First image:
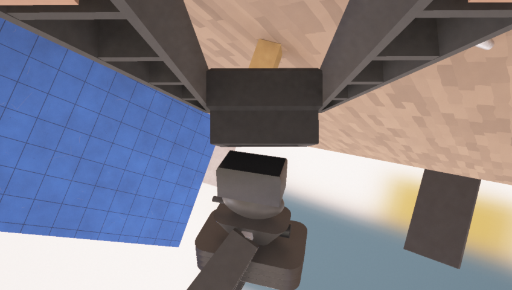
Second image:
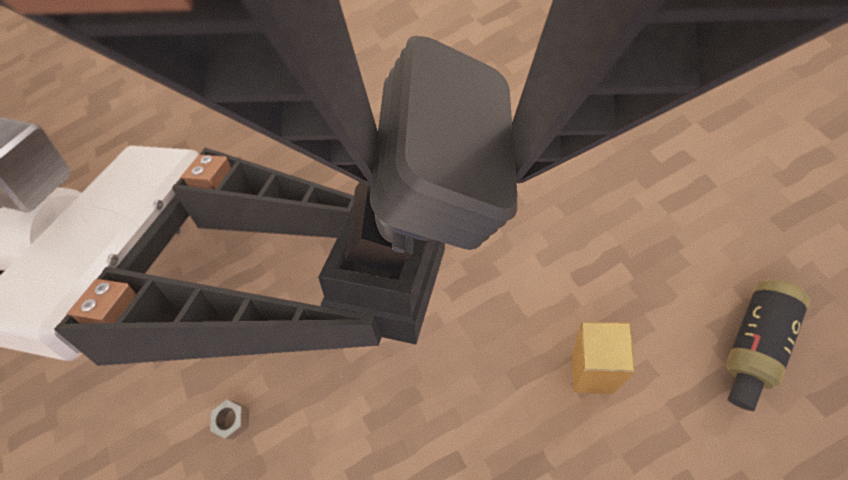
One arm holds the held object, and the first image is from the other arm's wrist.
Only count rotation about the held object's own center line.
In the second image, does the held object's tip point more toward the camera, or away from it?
Away
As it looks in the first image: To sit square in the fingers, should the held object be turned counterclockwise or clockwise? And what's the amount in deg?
Clockwise, 2°
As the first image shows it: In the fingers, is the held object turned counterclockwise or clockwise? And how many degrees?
Counterclockwise, 2°
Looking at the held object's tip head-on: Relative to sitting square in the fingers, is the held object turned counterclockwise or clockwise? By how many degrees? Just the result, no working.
Counterclockwise, 2°
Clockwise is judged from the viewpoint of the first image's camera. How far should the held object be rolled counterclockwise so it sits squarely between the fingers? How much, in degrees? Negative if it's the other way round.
-2
